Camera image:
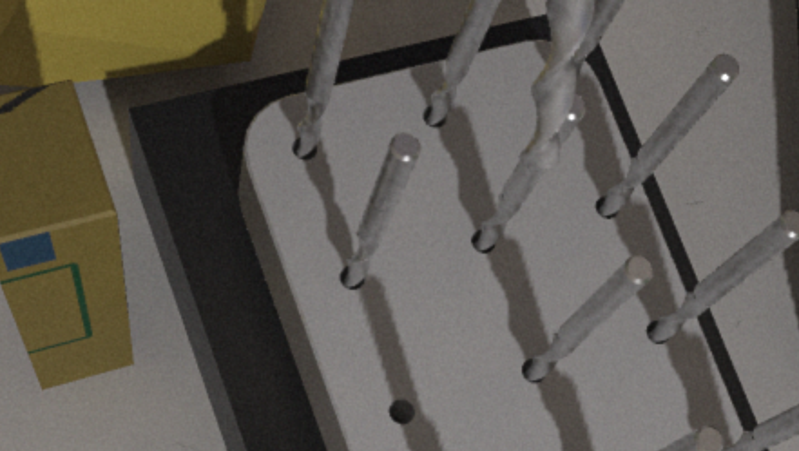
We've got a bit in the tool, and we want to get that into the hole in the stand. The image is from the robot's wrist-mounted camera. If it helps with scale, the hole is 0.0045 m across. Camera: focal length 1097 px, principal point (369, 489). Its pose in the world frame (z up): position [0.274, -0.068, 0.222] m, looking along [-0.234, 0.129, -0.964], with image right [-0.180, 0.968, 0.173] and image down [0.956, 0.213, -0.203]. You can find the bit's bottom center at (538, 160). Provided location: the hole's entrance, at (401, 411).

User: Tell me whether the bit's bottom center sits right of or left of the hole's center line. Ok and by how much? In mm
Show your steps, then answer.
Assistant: Bottom at (538, 160), hole at (401, 411)
Gap along the axis ≈ 75.7 mm
Pushed straight in, it lands at (396, 377)
Its miss has a component of 4.9 px left
Scale that way ≈ 5.74 px/mm
Offset = 4.9 / 5.74 = 0.9 mm
So: Left, 0.9 mm
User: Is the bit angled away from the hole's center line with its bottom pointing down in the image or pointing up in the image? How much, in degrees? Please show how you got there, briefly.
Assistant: Bottom at (538, 160)
20 mm back along its center line: (567, 19)
If it were straight, that would be at (611, 48)
The difference has a component of 28.7 px up in the image
At about 10.18 px/mm, that's 28.7 / 10.18 = 2.8 mm
Its top leans asin(2.8 / 20) = 8° that way, so its bottom points down in the image
So: Down, 8°
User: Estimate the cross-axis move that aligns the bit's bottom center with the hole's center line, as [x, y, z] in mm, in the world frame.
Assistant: [5.8, 1.9, 0.0]
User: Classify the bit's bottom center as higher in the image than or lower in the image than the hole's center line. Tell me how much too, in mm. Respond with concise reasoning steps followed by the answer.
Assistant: Bottom at (538, 160), hole at (401, 411)
Gap along the axis ≈ 75.7 mm
Pushed straight in, it lands at (396, 377)
Its miss has a component of 34.0 px up in the image
Scale that way ≈ 5.61 px/mm
Offset = 34.0 / 5.61 = 6.1 mm
So: Higher, 6.1 mm
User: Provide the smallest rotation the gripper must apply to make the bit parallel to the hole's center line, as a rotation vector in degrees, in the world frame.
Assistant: [-12, 6, 0]
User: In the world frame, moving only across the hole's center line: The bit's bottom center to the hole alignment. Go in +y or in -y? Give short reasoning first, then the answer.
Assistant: Move right ≈ 0.9 mm, along [-0.18, 0.98, 0.00]
Move down in the image ≈ 6.1 mm, along [0.98, 0.18, 0.00]
y: 0.9 × 0.98 + 6.1 × 0.18 = 2.0 mm
So: +y
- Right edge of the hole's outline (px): (414, 412)
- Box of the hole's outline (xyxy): [388, 399, 414, 424]
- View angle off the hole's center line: 20°
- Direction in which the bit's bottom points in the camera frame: [0.02, 0.34, 0.94]
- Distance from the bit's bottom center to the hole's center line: 6.1 mm
